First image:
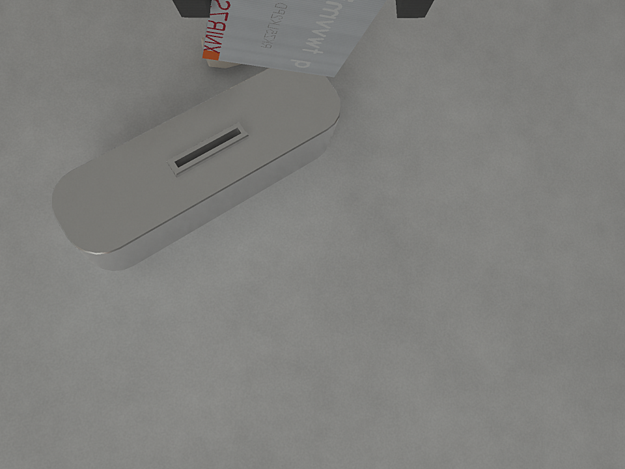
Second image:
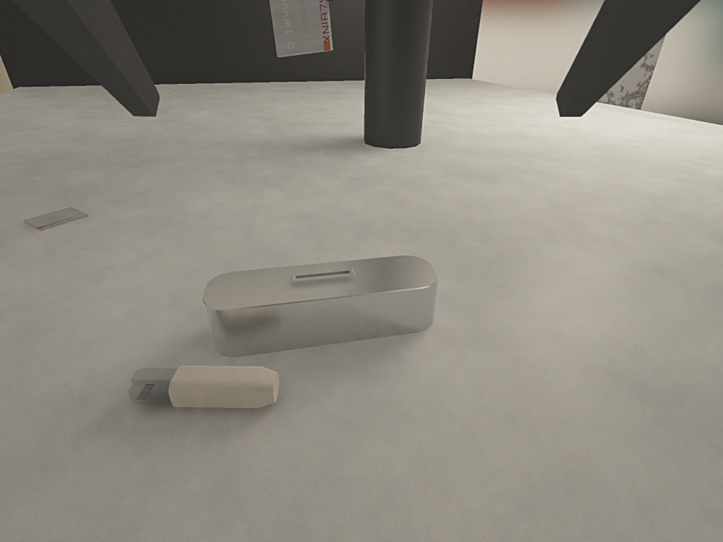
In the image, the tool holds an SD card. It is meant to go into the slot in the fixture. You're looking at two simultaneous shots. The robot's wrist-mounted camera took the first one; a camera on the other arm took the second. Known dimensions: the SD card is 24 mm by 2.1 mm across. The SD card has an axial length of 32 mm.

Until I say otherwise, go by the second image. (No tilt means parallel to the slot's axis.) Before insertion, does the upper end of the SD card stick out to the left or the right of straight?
left

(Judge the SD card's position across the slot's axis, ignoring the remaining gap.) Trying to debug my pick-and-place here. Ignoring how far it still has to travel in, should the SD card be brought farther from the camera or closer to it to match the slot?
Closer

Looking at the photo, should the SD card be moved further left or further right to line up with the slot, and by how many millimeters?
Further right, 3 mm

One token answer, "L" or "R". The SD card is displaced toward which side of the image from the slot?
L

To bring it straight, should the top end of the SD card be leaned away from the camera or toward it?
Lean it 8 degrees toward the camera.
